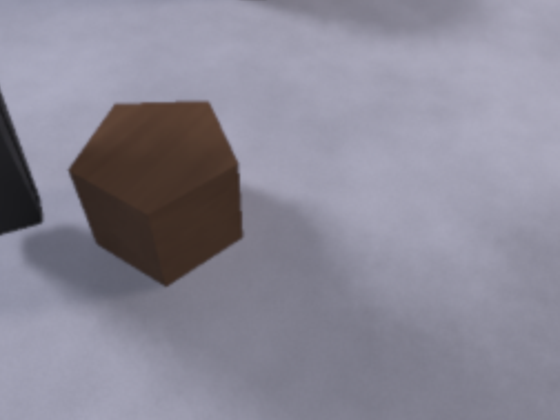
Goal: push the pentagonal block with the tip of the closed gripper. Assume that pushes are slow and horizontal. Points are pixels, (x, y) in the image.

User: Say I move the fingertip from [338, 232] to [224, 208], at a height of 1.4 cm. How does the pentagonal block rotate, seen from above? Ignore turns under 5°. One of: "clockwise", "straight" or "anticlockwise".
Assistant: straight
